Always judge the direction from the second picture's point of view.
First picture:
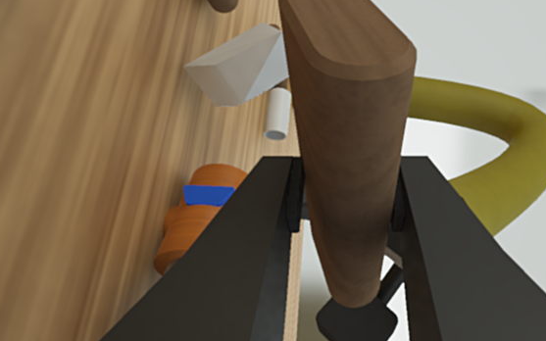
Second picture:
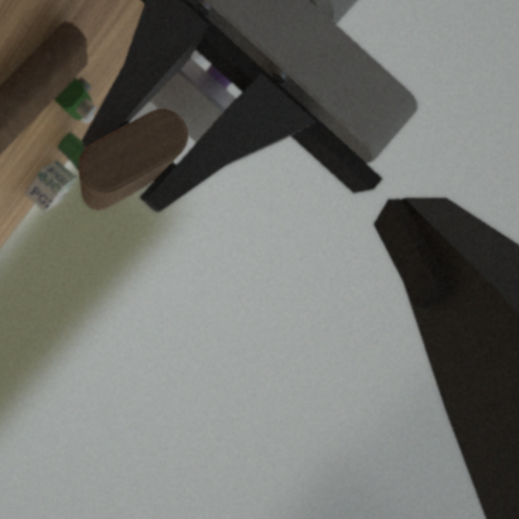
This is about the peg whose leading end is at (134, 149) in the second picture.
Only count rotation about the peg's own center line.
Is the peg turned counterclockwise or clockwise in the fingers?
Clockwise
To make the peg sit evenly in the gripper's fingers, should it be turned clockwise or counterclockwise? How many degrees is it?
Counterclockwise, 18°
